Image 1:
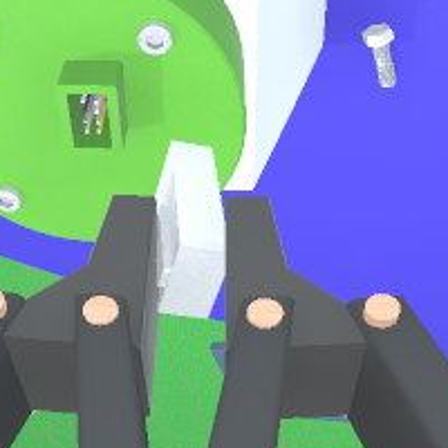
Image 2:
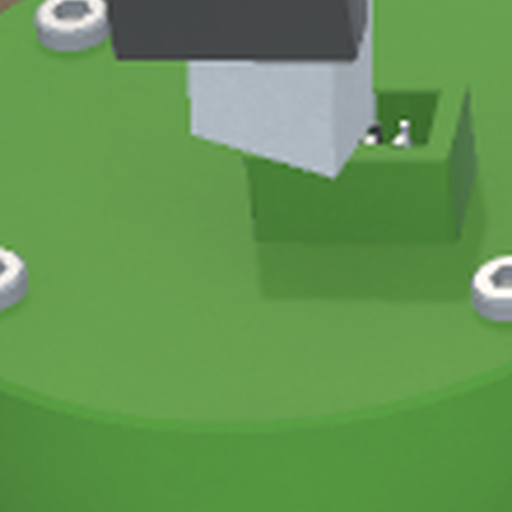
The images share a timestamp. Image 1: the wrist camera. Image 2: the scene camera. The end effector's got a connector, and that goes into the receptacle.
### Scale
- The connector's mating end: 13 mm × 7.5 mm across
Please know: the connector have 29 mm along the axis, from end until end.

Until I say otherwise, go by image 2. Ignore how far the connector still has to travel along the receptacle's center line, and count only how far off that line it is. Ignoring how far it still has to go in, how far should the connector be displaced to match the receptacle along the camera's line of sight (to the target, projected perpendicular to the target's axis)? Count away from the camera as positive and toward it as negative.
+18.0 mm
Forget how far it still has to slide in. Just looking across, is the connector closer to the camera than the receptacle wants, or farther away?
closer
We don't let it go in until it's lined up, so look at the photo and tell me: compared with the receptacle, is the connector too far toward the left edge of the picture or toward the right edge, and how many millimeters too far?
Toward the left edge, 6.2 mm
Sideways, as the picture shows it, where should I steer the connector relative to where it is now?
Further right
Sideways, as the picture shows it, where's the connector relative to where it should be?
Too far left
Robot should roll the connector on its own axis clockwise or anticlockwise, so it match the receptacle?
anticlockwise
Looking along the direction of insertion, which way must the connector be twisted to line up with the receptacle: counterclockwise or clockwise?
counterclockwise
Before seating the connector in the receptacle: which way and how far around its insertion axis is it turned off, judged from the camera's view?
clockwise 16°
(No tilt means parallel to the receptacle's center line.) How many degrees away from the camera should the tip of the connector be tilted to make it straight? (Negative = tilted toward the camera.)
-7°
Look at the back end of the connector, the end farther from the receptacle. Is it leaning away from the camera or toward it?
Toward it
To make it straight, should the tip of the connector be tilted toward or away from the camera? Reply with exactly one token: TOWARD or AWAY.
TOWARD
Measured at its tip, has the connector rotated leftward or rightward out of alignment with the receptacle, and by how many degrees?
Leftward, 4°
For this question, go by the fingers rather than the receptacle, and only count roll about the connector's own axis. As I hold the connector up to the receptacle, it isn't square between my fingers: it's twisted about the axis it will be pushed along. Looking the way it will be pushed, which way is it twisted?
Clockwise
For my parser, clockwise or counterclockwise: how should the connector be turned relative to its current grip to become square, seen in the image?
counterclockwise
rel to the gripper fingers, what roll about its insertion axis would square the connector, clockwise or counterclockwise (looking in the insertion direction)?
counterclockwise
